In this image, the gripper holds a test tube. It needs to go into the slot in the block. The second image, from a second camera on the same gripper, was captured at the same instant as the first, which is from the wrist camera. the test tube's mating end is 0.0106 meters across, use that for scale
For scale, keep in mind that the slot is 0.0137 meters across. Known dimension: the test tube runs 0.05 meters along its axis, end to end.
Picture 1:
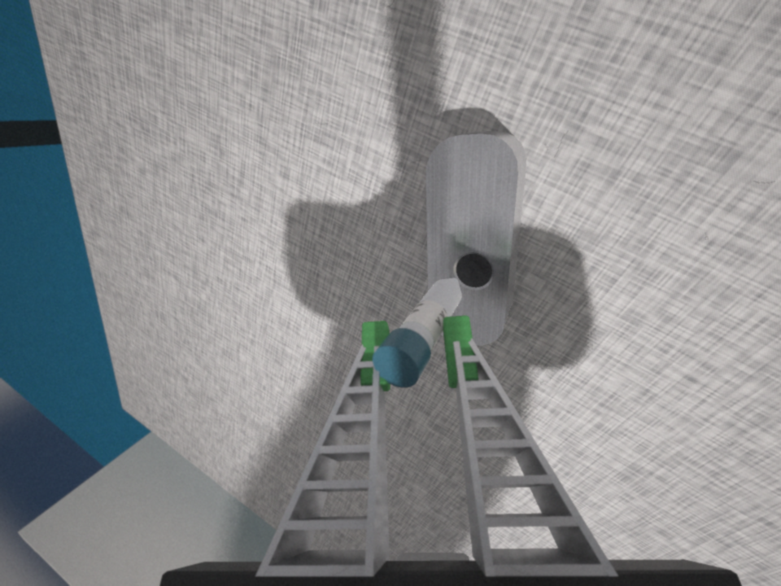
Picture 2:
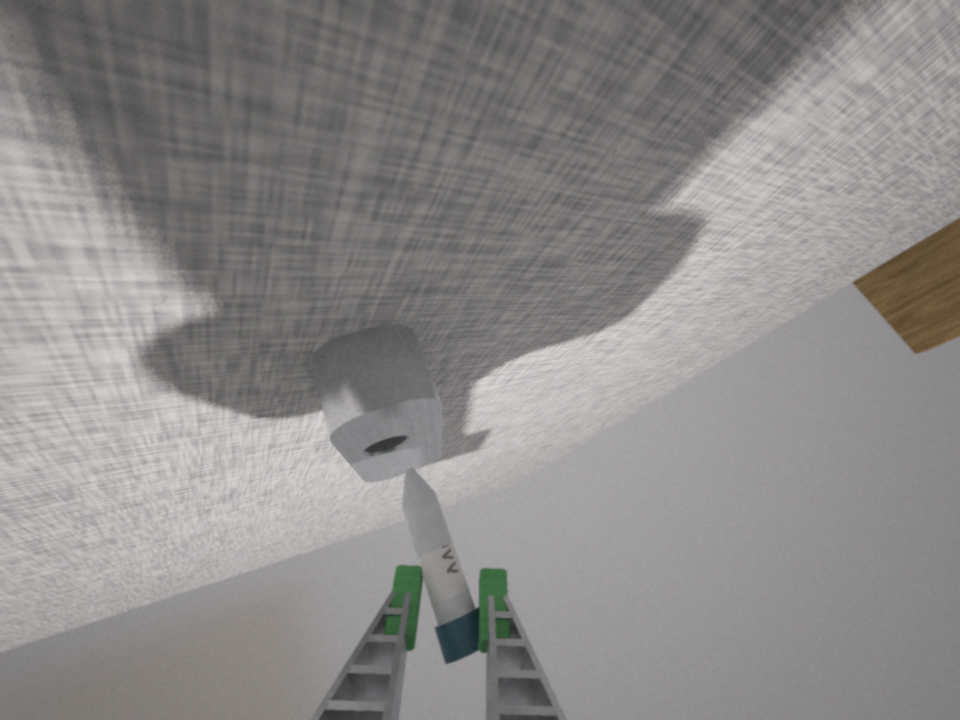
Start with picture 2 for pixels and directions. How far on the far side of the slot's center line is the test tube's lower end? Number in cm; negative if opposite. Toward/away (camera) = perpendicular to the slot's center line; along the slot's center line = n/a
-0.1

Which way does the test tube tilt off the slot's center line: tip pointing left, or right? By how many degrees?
left, 1°

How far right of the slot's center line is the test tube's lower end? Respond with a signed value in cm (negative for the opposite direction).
0.4

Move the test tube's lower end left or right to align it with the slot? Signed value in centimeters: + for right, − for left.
-0.4

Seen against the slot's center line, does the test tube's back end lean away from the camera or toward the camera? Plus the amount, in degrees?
toward, 2°

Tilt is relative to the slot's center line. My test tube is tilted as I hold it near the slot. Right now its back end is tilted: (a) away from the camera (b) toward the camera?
b
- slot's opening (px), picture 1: x=473, y=271
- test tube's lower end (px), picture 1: x=454, y=281
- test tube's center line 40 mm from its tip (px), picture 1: x=410, y=344
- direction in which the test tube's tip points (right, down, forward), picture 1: [0.44, -0.45, 0.78]
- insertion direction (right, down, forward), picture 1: [0.43, -0.42, 0.80]
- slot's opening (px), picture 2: x=387, y=446
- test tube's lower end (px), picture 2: x=409, y=469
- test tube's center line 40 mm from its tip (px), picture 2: x=454, y=610
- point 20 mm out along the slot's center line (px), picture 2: x=405, y=509
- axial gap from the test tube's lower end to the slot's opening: 1.0 cm
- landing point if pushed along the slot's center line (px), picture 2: x=400, y=441
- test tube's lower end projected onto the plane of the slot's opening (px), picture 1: x=461, y=271

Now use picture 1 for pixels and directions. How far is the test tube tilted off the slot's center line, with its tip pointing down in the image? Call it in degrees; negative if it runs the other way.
-2
